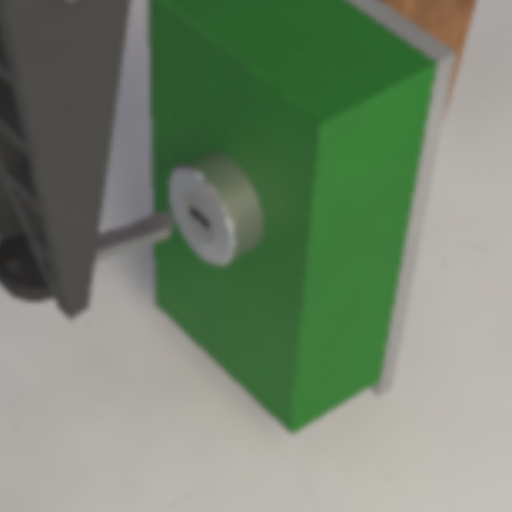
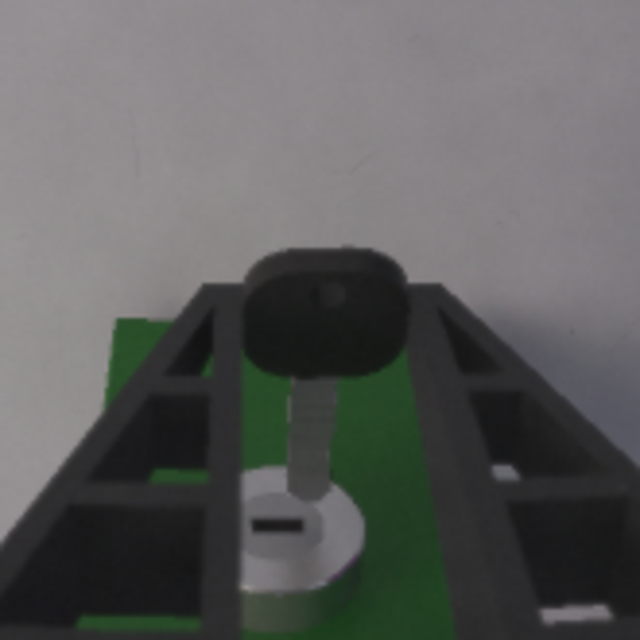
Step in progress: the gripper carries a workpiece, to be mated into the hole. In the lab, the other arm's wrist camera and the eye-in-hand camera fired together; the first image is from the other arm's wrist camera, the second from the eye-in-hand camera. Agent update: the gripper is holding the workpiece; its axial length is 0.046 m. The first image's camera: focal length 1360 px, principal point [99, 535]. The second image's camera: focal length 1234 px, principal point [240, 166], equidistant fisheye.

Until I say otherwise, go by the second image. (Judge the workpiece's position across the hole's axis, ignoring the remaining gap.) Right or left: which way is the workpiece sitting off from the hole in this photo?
right
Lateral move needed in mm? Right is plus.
-4.2 mm
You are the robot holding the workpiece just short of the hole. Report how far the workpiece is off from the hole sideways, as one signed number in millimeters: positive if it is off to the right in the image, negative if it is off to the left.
+4.2 mm
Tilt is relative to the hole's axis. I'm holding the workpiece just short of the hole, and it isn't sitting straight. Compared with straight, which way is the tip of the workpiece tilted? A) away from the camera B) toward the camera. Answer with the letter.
A
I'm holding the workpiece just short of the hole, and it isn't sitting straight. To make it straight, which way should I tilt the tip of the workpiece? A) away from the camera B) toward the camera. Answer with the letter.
B
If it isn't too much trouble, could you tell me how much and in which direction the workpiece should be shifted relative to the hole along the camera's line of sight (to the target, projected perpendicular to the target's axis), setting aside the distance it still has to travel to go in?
1.7 mm toward the camera
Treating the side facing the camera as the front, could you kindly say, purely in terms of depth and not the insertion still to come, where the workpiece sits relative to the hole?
Behind it
